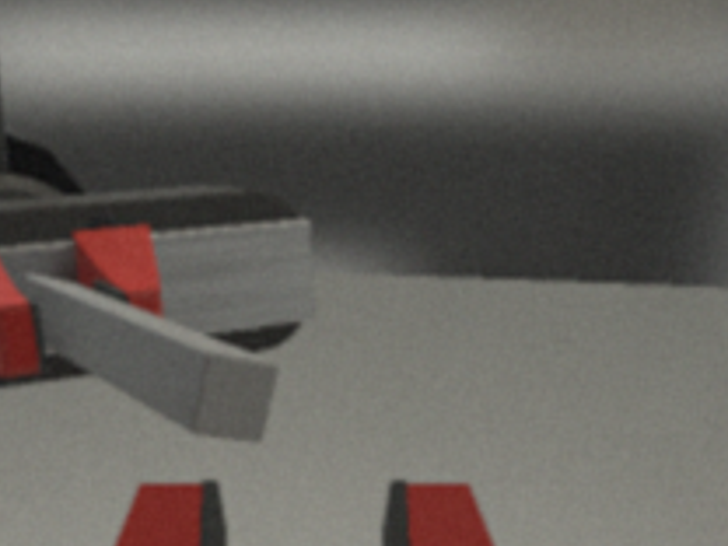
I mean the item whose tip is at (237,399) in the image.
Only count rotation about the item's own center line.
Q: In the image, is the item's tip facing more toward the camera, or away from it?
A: toward

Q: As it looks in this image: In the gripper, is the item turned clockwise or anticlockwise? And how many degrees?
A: 18° clockwise

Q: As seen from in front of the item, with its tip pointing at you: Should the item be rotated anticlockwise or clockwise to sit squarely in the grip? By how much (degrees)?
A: 18° anticlockwise

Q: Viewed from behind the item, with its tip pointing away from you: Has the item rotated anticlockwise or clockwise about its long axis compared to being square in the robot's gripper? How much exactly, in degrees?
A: 18° anticlockwise
